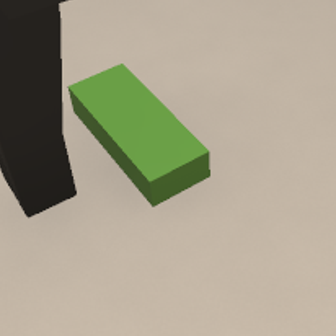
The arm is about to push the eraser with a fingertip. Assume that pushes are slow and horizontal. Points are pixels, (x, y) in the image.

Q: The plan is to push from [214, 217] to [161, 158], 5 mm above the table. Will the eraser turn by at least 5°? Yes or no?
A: No
